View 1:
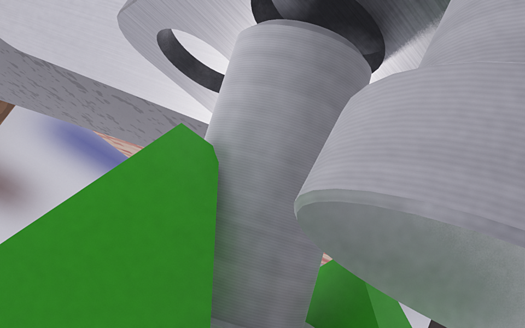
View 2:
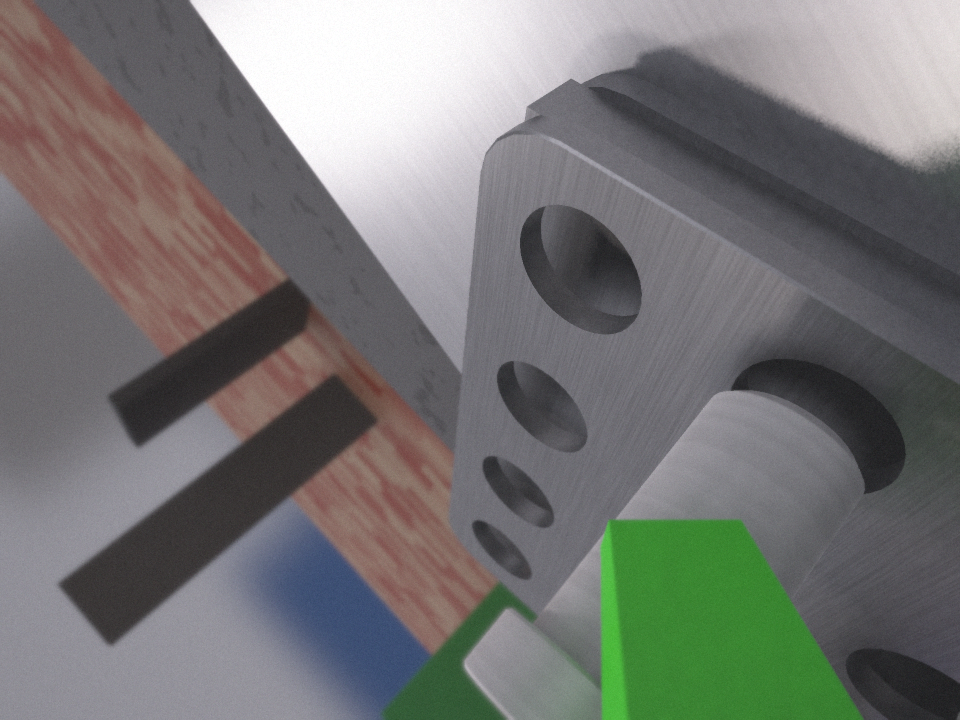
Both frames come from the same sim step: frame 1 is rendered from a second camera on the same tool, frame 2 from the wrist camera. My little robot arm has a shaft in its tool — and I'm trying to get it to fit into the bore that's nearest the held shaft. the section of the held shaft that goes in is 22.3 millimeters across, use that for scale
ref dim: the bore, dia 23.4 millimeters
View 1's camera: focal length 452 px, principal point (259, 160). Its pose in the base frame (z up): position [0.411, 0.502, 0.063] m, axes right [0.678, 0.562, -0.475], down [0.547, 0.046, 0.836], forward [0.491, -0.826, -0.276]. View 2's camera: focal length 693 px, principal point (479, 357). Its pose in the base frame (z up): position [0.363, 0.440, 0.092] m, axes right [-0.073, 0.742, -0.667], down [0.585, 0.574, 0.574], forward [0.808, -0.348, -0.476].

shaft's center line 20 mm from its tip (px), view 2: (704, 550)
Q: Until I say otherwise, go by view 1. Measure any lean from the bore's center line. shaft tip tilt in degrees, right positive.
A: -13
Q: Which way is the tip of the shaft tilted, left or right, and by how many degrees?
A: Left, 13 degrees
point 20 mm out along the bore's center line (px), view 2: (738, 530)
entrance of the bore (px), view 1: (315, 31)
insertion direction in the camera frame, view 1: [0.47, -0.84, 0.28]
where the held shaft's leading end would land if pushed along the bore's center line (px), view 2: (797, 425)
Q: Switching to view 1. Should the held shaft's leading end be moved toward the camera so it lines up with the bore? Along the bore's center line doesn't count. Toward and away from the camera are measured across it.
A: yes
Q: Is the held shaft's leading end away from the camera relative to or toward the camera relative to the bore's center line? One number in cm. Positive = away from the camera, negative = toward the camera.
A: 0.2
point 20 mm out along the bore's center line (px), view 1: (255, 134)
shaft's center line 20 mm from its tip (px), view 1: (271, 167)
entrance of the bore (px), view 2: (810, 428)
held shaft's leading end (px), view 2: (789, 437)
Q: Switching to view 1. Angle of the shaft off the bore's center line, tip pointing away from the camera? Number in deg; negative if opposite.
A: -7
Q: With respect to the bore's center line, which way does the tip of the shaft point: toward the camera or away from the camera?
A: toward
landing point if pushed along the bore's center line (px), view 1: (312, 37)
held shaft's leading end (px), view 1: (305, 49)
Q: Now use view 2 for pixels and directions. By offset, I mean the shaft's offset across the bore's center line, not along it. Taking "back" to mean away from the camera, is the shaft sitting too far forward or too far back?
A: too far back
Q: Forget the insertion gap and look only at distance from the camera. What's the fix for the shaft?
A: Move it toward the camera.
